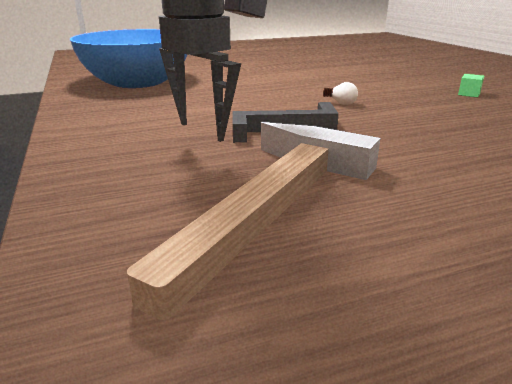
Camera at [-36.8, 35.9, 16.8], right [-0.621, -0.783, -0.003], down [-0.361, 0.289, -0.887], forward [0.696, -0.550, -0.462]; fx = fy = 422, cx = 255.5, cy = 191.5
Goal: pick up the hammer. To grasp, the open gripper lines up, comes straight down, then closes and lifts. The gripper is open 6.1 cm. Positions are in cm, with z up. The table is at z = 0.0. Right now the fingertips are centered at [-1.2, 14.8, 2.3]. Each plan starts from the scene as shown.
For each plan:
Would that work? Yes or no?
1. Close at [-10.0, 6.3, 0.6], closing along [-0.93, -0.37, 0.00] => No
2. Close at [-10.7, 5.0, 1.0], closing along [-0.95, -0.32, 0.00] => No
